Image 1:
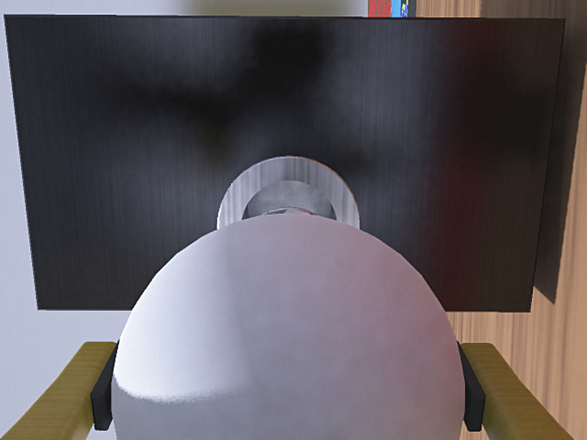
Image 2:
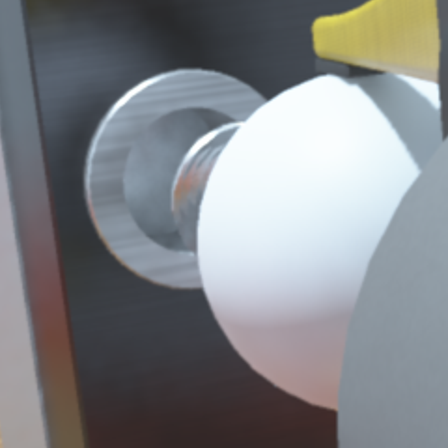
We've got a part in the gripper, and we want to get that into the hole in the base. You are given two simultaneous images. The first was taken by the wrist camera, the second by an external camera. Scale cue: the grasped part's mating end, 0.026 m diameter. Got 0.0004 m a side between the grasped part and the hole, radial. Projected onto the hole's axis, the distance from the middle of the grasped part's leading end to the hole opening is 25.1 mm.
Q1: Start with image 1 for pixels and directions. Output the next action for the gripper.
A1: It's lined up and straight, so guide it straight in.
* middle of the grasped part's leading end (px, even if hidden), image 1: (289, 257)
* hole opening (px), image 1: (289, 227)
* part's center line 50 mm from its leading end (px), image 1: (288, 361)
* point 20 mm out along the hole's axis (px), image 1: (289, 250)
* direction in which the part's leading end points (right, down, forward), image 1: [-0.01, -0.26, 0.96]
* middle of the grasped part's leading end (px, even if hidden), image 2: (241, 197)
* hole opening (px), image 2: (195, 181)
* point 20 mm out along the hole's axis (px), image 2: (231, 194)
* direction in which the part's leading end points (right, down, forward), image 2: [-0.43, -0.20, 0.88]
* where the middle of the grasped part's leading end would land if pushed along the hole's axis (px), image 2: (195, 181)
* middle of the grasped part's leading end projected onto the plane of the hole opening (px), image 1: (289, 228)
